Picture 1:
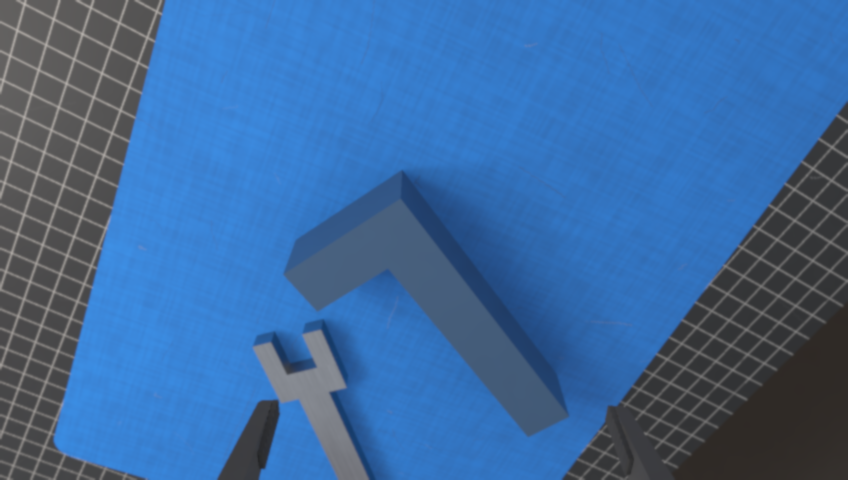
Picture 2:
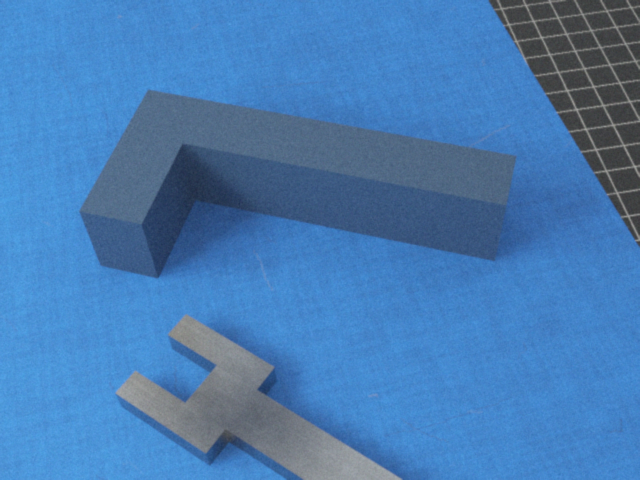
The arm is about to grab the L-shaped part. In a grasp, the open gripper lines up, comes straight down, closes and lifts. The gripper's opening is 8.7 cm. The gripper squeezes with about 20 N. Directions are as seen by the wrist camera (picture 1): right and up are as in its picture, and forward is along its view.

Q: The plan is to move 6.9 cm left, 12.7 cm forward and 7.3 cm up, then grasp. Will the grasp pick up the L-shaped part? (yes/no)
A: no

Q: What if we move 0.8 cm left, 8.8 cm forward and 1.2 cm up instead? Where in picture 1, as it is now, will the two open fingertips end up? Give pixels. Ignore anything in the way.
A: (307, 320) and (524, 324)

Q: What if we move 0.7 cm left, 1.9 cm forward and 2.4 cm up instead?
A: (269, 306) and (563, 312)

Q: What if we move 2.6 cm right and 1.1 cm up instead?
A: (378, 364) and (704, 370)

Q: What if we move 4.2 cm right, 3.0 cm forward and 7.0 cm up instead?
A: (434, 156) and (711, 163)

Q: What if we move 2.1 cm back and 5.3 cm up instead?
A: (259, 203) and (630, 212)
